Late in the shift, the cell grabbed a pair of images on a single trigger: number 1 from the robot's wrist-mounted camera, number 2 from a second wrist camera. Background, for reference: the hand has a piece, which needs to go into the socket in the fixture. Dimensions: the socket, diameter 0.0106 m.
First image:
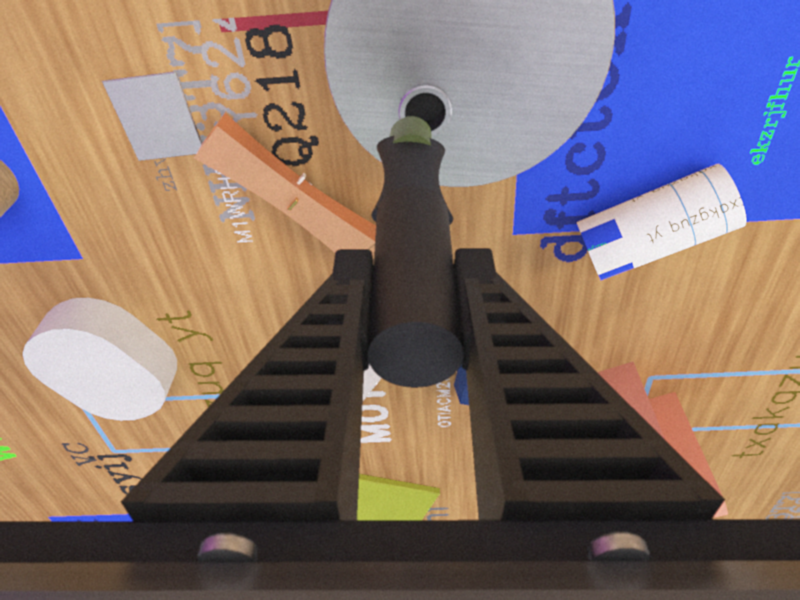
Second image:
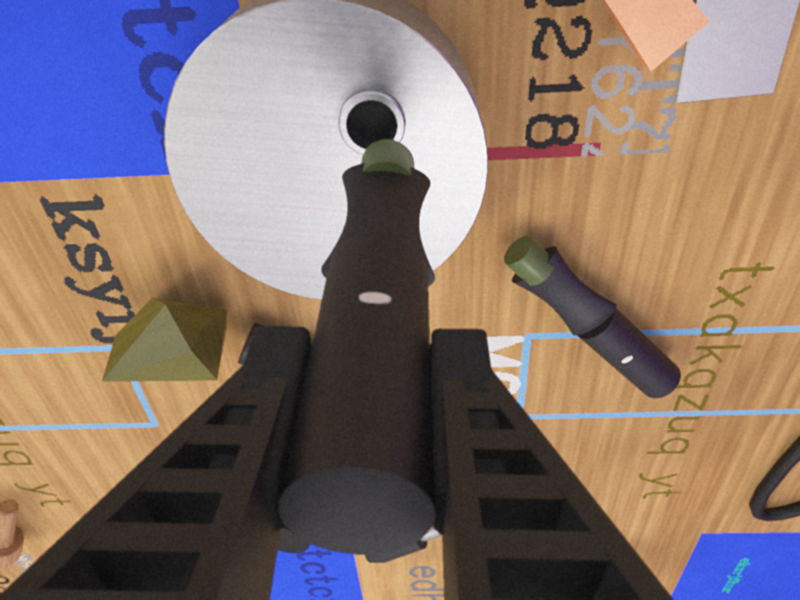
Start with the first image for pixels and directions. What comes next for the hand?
Shift the piece 3.9 mm right and 1.4 mm away from the camera. Then slide it straight in.
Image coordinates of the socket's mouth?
(425, 112)
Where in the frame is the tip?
(410, 135)
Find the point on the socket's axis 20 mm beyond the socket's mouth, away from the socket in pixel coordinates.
(427, 147)
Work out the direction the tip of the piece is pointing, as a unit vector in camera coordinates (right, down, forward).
[0.00, -0.66, 0.75]
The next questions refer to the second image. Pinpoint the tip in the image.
(388, 163)
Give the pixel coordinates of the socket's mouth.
(371, 126)
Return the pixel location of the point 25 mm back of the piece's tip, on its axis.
(381, 233)
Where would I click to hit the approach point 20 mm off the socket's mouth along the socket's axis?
(365, 167)
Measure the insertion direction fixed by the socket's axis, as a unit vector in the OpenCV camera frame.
[0.02, -0.62, 0.79]
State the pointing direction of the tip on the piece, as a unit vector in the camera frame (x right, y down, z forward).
[0.02, -0.62, 0.79]
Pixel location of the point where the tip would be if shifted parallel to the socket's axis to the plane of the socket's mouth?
(390, 131)
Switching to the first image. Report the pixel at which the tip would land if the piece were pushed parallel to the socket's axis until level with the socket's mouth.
(410, 108)
